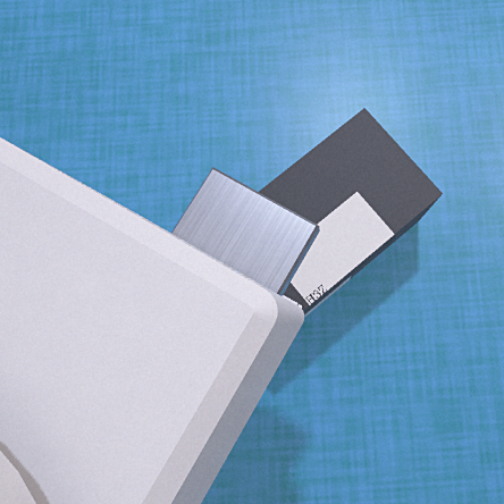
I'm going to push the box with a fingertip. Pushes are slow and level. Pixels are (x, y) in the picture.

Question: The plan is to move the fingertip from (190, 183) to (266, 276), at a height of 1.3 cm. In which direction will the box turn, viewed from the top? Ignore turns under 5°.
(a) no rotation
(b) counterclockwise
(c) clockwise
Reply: b
